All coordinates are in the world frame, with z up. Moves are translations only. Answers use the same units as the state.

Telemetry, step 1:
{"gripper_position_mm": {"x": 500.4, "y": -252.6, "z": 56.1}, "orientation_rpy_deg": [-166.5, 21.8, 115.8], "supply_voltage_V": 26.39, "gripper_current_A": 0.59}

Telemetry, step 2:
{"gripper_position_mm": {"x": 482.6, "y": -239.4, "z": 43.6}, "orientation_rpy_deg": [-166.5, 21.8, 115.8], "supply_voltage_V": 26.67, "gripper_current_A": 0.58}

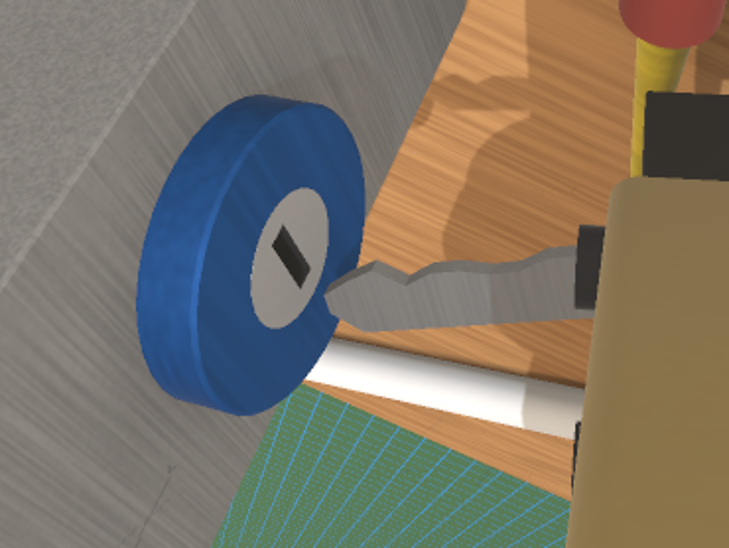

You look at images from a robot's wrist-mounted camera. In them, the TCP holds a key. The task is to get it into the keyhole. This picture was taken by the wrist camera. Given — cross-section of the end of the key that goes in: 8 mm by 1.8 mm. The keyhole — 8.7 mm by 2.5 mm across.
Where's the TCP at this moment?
{"x": 482.6, "y": -239.4, "z": 43.6}

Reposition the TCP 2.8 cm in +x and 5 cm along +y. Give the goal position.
{"x": 510.6, "y": -189.4, "z": 43.6}

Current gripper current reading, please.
0.58 A
